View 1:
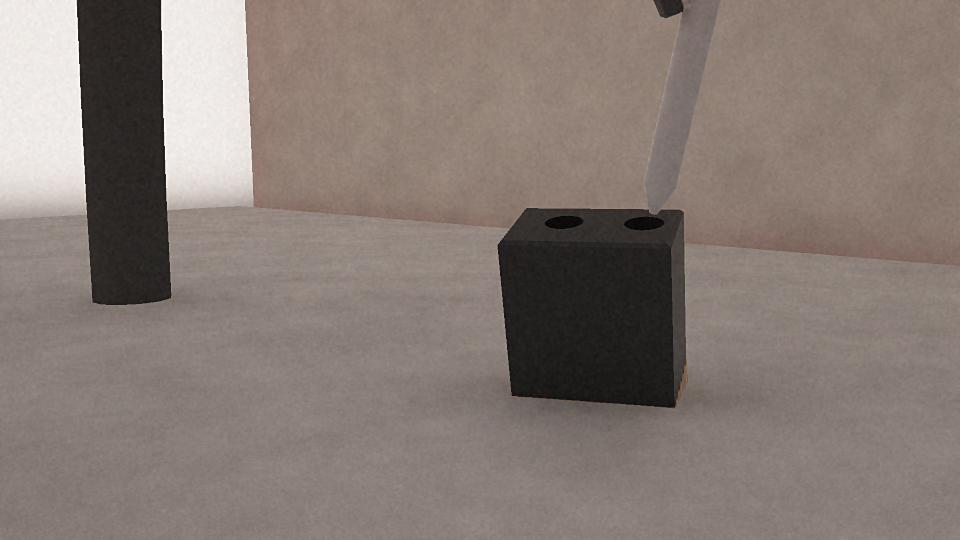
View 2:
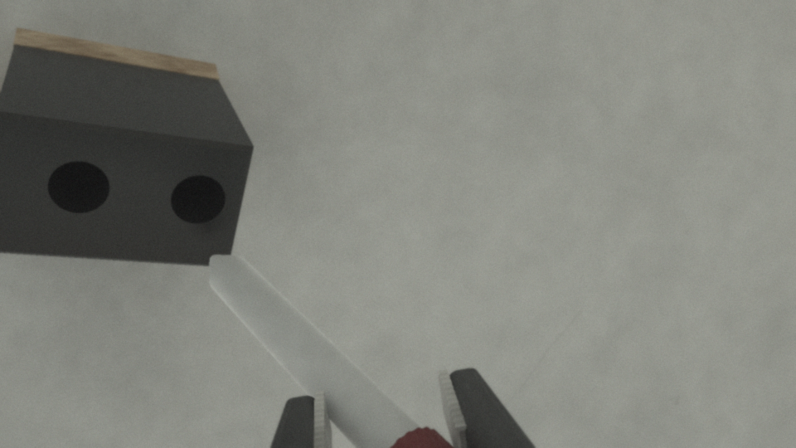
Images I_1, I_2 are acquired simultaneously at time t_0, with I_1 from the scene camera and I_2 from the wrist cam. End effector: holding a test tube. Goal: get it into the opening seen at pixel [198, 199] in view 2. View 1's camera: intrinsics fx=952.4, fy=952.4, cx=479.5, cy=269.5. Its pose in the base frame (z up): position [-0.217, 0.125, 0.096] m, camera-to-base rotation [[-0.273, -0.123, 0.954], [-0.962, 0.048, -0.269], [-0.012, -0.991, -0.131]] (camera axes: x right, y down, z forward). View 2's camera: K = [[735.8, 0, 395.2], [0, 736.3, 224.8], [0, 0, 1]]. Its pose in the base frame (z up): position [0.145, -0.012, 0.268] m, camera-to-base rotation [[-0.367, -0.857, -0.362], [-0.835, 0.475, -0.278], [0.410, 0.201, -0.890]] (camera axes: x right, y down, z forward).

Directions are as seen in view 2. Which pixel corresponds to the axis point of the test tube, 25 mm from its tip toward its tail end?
[254, 300]
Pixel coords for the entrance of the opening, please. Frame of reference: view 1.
[644, 223]
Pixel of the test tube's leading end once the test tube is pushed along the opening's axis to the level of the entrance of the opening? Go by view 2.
[210, 244]
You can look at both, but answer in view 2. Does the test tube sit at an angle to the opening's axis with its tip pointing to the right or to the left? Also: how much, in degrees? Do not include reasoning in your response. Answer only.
14 degrees left
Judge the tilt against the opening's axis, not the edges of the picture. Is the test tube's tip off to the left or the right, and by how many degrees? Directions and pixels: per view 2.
The left, 14°
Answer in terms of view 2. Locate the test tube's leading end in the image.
[214, 259]
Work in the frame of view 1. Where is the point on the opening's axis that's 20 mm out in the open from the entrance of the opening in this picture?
[642, 170]
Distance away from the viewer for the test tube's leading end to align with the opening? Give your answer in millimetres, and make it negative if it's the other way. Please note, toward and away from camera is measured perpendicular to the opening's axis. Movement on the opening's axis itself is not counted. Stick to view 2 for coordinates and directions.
-14.3
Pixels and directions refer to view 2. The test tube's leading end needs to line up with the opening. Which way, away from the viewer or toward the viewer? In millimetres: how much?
14.3 mm toward
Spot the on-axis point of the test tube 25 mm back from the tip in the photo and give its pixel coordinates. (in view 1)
[669, 143]
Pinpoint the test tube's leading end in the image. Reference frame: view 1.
[653, 213]
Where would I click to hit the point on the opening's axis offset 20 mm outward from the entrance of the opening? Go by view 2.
[209, 233]
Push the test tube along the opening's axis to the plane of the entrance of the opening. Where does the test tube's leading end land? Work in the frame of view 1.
[654, 236]
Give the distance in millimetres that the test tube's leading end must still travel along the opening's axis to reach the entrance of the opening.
8.6 mm
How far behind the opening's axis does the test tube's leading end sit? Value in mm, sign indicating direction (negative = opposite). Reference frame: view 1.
-14.0
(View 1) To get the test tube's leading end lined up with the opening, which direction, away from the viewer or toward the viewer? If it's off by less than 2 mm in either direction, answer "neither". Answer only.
Away
